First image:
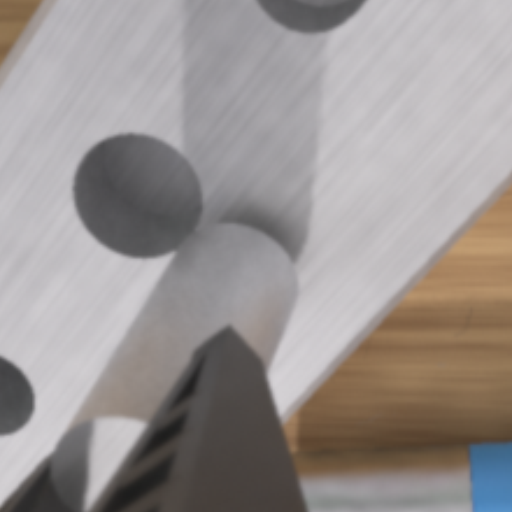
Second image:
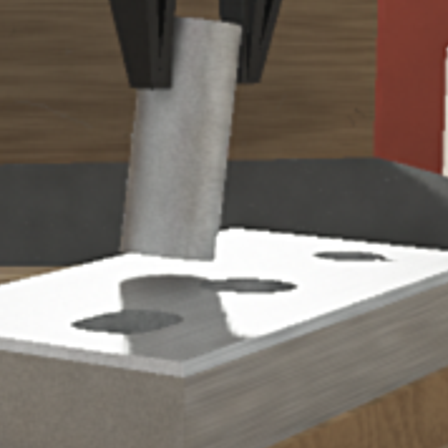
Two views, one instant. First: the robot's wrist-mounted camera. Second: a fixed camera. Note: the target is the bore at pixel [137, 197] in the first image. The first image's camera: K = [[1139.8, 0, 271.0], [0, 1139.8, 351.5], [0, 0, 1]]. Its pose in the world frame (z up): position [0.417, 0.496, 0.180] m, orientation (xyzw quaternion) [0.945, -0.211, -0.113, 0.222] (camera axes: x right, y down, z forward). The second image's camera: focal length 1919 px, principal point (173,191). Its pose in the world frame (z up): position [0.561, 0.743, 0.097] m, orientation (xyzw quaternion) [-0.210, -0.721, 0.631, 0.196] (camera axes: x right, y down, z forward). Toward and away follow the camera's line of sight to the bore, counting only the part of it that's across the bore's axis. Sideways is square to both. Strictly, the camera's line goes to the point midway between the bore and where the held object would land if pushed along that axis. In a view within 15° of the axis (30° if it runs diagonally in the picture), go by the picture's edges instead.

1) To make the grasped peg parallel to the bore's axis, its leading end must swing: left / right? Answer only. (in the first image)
Left
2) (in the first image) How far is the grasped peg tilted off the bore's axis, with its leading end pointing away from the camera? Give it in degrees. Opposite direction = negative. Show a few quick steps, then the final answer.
Leading end at (234,281)
10 mm back along its center line: (215,319)
If it were straight, that would be at (223,313)
The difference has a component of 9.0 px farther from the camera
At about 6.85 px/mm, that's 9.0 / 6.85 = 1.3 mm
Its back end leans asin(1.3 / 10) = 7° that way, so its leading end points closer to the camera
=> -7
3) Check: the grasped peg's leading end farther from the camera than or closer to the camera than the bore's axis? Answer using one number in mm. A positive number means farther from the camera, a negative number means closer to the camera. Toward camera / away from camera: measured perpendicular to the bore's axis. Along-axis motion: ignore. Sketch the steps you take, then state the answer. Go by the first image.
The first image: leading end at (234,281), bore at (137,197)
The second image: leading end at (167,256), bore at (249,285)
Let g be the gap along the axis, d the offset away from the first image's camera, and s the offset to the right in the first image
s ≈ 16.9 mm
In the first image it looks 2.3 mm out along the axis: 0.41 g + 0.9 d - 0.12 s = 2.3
In the second image it looks 5.0 mm out along the axis: 0.98 g + 0.17 d + 0.05 s = 5.0
Solving: g = 3.7 mm, d = 3.1 mm
=> 3.1
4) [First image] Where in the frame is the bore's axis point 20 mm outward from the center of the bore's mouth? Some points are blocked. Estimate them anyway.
(100,255)
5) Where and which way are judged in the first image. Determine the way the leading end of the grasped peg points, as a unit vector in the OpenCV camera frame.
[0.22, -0.54, 0.81]
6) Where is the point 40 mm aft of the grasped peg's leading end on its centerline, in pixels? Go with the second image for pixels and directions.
(191,42)
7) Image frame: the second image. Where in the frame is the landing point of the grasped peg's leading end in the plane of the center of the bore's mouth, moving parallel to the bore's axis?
(167,276)
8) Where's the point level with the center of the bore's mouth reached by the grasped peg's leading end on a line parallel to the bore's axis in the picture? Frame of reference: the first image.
(238,271)
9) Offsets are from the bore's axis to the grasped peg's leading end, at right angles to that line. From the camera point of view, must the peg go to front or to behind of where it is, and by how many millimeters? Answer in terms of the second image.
To front, 8.3 mm
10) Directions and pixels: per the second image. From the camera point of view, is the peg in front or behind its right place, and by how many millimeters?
Behind, 8.3 mm
